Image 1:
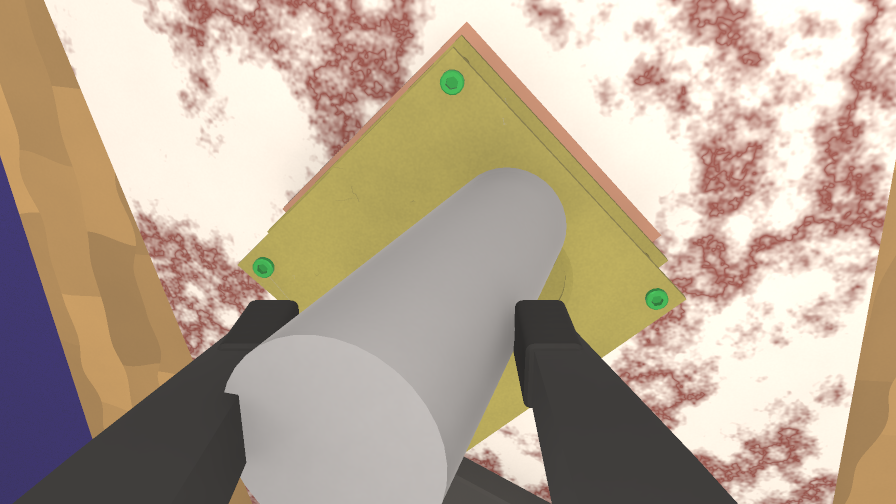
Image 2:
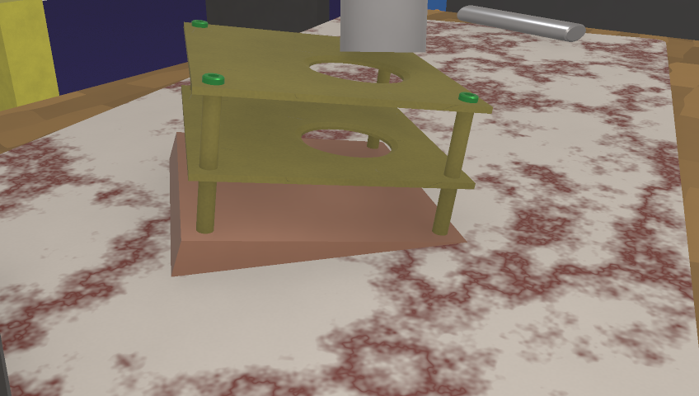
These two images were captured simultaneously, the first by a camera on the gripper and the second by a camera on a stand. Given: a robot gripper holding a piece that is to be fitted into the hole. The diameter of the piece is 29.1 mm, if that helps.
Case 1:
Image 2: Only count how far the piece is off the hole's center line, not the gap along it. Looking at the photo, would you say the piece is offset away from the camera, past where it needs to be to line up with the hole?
Yes
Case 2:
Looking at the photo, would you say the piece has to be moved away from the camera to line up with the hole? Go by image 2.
No
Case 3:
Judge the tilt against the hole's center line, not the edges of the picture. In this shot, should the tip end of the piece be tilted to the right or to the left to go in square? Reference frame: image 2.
It should be tilted to the left.
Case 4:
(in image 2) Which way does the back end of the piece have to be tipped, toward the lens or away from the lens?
Toward the lens
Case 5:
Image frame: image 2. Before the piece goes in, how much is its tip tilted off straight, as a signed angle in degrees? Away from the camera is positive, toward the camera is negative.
-11°
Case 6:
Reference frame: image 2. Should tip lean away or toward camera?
away
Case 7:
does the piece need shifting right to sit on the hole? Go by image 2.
no
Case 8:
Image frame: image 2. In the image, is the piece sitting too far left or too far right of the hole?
Right
